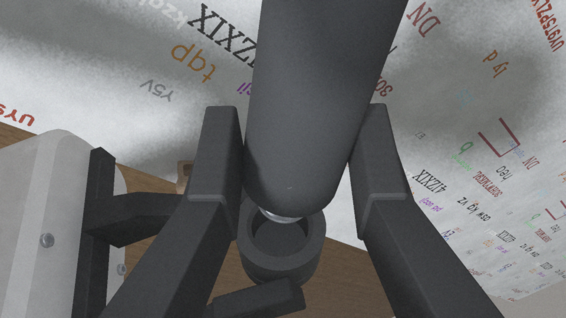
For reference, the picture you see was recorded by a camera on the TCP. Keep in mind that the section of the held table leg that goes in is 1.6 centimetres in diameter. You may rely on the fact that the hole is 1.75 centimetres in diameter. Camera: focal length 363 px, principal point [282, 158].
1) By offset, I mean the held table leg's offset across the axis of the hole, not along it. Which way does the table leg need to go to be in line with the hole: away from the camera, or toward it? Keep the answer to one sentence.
It needs to go toward the camera.
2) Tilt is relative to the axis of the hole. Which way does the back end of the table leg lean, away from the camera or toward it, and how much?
Away from the camera, 3 degrees.
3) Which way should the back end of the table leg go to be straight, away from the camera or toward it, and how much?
Toward the camera, 3 degrees.
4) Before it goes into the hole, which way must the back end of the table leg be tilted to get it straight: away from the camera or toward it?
The back end must be tilted 3° toward the camera.
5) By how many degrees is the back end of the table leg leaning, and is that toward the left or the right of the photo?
7°, toward the right.
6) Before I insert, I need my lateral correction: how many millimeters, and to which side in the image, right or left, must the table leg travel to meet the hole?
1 mm, left
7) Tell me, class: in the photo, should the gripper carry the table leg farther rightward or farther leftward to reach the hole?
It should carry it farther leftward.
